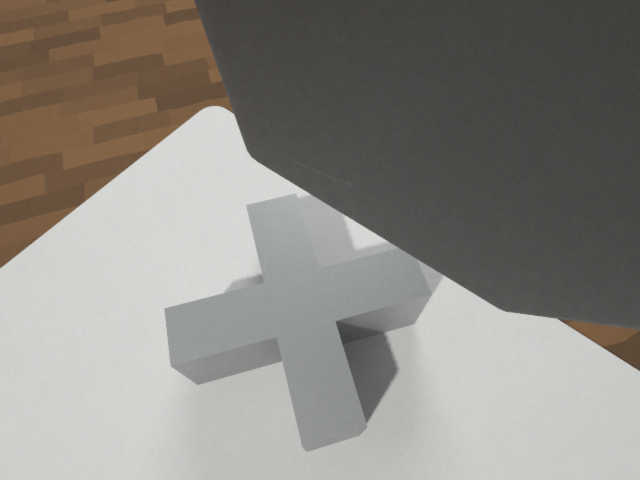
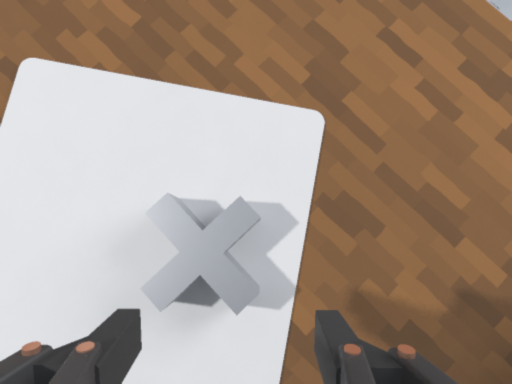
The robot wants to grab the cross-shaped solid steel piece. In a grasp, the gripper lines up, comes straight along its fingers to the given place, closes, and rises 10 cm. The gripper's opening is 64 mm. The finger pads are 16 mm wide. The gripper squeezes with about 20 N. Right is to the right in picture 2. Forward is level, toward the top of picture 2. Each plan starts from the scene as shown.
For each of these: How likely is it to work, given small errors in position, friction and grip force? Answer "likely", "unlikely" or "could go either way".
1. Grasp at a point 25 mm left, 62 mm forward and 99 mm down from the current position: unlikely
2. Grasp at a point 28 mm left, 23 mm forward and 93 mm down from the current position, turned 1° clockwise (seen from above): unlikely
